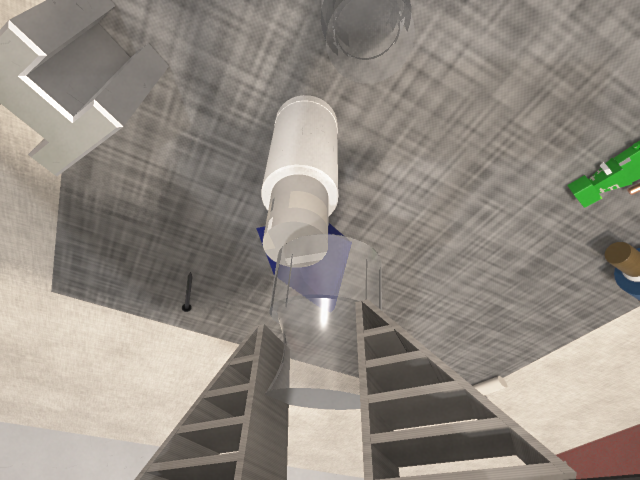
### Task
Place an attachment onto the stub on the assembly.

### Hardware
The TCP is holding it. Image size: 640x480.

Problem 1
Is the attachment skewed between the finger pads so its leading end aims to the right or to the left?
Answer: right
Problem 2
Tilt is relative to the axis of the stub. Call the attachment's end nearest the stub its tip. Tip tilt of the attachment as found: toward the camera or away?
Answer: As found, the tip is tilted 14° toward the camera.
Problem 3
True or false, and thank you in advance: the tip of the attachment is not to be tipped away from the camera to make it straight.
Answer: False
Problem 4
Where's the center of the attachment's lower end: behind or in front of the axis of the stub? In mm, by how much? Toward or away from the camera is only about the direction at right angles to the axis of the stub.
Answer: in front, 3.5 mm
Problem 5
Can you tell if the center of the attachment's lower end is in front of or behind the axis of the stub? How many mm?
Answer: in front, 3.5 mm
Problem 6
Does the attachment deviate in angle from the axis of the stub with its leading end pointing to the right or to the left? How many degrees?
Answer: right, 2°
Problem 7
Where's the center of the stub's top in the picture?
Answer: (295,245)
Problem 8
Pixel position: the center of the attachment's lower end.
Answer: (329,261)
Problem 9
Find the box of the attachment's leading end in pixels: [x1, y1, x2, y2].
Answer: [278, 233, 381, 284]
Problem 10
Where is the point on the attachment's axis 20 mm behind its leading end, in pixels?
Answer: (324,323)
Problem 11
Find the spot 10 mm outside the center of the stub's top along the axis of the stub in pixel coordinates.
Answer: (293,268)
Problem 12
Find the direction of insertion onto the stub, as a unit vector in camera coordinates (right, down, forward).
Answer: [0.02, -0.70, 0.71]
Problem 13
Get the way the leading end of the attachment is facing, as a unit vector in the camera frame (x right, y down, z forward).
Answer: [0.07, -0.85, 0.53]
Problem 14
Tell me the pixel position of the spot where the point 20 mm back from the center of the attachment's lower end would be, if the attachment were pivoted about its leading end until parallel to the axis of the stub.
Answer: (328,315)
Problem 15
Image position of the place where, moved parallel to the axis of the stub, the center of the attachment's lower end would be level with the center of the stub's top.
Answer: (329,239)
